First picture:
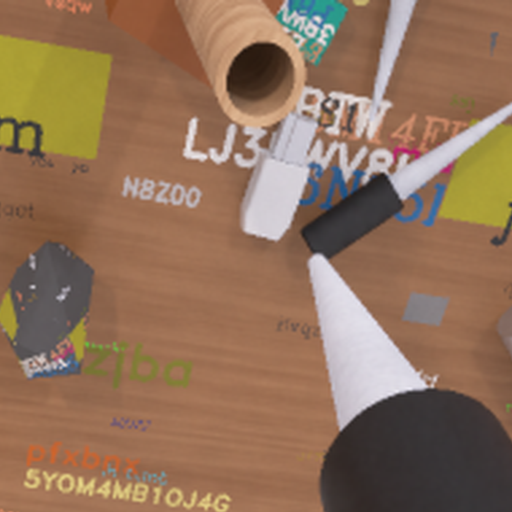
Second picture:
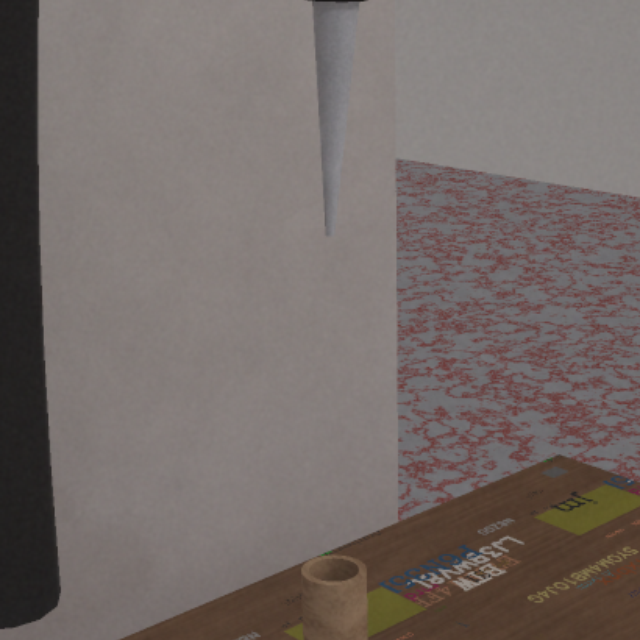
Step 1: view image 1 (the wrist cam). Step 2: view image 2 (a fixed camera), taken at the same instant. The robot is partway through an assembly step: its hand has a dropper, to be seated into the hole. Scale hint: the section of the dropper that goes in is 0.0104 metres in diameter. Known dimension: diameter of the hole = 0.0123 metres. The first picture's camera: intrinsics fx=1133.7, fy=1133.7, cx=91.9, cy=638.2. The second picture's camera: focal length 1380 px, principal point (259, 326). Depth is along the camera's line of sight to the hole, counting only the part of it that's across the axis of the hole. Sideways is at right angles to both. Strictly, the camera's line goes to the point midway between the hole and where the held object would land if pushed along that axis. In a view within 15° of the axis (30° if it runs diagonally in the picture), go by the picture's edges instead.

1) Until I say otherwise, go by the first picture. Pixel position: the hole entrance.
(260, 79)
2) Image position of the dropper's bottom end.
(317, 263)
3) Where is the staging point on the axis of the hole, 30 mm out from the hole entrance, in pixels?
(287, 124)
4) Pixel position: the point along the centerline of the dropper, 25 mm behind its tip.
(353, 342)
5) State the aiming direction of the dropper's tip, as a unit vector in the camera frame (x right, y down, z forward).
[0.01, -0.60, 0.80]
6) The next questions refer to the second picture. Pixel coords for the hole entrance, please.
(334, 569)
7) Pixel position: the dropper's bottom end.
(330, 235)
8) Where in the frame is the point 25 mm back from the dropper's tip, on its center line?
(332, 127)
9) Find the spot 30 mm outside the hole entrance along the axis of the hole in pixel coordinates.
(331, 456)
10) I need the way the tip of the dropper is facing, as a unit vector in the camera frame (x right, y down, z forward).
[-0.01, 0.96, 0.29]
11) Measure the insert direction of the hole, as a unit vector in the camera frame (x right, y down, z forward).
[0.04, 0.96, 0.29]
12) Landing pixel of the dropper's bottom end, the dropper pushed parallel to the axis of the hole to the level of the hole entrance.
(337, 560)
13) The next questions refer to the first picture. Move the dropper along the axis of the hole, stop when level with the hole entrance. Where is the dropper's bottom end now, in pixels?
(234, 95)
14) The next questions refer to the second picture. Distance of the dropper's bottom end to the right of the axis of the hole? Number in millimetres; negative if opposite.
0.8
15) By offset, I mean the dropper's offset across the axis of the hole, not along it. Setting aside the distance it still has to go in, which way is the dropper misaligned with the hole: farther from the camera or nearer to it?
Farther
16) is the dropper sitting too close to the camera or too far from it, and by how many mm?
too far from the camera, 5.1 mm
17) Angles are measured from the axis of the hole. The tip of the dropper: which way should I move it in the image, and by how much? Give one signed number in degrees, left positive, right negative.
-3°
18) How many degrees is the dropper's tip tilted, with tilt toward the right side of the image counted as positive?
-3°
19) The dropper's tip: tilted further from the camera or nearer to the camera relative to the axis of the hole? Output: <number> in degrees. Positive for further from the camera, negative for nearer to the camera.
0
